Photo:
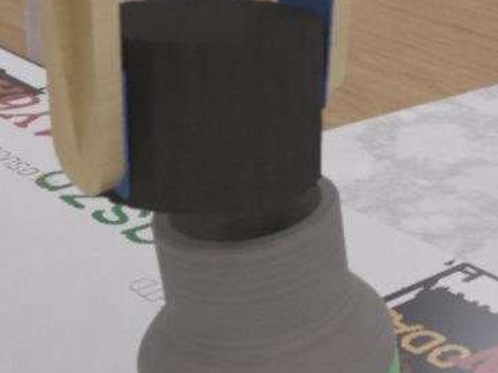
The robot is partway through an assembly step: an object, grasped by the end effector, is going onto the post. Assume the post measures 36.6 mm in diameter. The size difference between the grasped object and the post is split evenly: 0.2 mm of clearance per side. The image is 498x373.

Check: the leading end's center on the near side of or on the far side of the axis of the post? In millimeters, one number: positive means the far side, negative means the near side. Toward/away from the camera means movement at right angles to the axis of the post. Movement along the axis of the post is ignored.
-13.2

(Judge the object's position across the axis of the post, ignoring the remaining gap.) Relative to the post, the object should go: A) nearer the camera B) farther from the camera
B

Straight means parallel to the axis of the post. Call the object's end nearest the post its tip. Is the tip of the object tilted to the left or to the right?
The tip is tilted to the left.

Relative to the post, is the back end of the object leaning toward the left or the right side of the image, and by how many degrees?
Toward the right side, 8 degrees

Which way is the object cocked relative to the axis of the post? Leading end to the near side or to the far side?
Near side

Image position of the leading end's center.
[205, 174]

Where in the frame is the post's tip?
[245, 203]

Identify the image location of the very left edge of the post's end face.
[154, 219]

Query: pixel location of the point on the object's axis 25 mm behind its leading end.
[204, 37]

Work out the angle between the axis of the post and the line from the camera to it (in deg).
63°

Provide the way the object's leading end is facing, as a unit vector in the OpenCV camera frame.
[-0.04, 0.97, 0.24]

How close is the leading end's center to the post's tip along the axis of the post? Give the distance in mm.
13.7 mm

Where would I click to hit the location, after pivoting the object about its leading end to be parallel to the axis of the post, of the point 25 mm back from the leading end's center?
[184, 43]

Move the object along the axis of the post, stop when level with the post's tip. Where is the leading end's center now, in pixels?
[217, 241]
